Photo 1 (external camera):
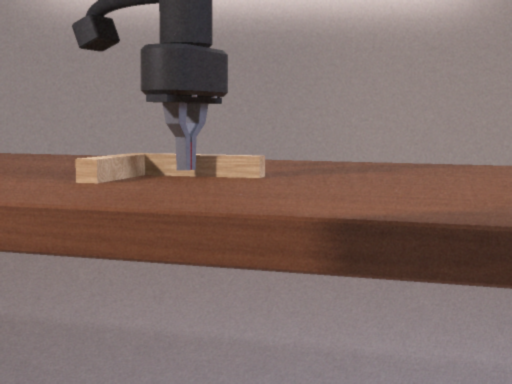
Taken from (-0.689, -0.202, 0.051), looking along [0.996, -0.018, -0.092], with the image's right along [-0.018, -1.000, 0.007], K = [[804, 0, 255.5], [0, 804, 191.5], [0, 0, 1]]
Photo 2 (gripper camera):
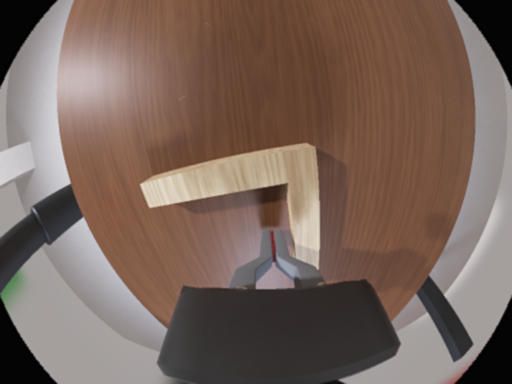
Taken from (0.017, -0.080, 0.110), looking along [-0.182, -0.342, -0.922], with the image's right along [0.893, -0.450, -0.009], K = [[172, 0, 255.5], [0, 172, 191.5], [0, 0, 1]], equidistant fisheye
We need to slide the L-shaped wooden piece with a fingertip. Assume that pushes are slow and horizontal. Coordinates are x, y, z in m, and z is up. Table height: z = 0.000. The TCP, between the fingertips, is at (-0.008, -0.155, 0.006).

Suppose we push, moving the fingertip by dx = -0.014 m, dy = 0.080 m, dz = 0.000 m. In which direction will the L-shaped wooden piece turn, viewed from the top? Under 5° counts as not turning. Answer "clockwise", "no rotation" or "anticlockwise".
clockwise

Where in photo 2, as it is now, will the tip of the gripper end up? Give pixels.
(197, 147)

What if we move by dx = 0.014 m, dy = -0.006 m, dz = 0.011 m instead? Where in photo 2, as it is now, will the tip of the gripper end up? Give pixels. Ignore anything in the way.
(293, 243)

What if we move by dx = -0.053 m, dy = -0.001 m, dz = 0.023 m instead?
(208, 277)

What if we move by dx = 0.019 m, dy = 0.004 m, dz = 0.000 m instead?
(292, 221)
